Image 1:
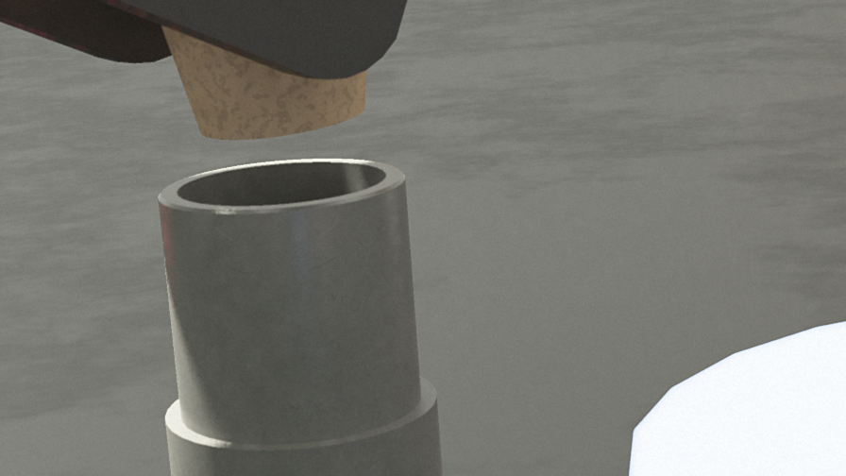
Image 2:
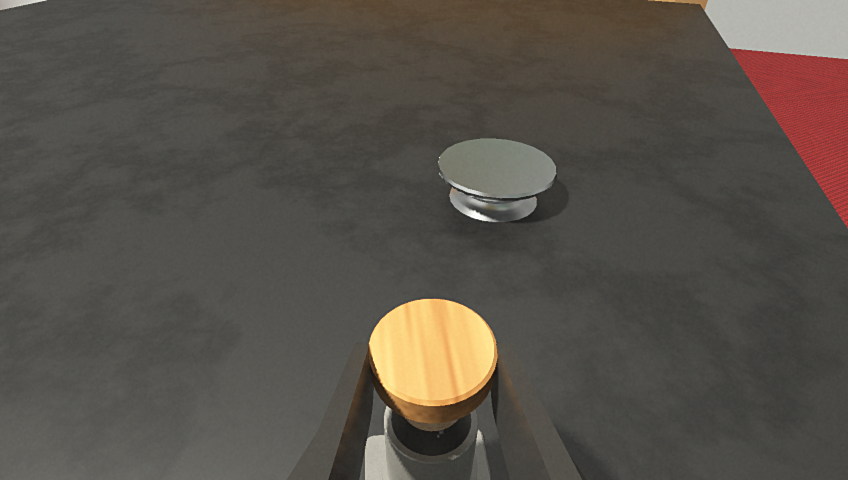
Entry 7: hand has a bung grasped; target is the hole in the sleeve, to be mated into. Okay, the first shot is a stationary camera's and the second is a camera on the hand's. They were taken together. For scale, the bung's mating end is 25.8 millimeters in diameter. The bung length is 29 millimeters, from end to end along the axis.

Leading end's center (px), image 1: (282, 119)
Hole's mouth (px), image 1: (281, 182)
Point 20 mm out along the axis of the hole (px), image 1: (267, 23)
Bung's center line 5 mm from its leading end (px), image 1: (276, 79)
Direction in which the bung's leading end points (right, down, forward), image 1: [0.13, 0.95, 0.27]
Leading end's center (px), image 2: (431, 400)
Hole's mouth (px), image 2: (431, 417)
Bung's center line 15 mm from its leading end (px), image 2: (432, 373)
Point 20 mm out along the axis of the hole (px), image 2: (432, 379)
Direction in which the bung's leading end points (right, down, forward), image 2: [0.00, 0.75, 0.66]
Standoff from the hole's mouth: 7.9 mm
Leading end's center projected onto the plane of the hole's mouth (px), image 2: (431, 414)
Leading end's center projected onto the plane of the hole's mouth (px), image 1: (288, 181)
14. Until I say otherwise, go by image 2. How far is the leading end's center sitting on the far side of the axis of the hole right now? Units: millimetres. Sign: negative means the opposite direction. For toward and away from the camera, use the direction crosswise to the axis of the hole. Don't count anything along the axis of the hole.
1.0
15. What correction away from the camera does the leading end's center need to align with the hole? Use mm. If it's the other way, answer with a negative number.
-1.0
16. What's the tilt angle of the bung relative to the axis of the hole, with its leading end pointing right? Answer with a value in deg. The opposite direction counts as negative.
1
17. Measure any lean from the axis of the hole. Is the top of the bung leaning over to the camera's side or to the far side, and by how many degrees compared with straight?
To the camera's side, 4 degrees.
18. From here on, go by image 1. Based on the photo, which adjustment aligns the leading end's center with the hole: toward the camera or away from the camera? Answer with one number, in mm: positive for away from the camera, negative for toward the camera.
-0.6
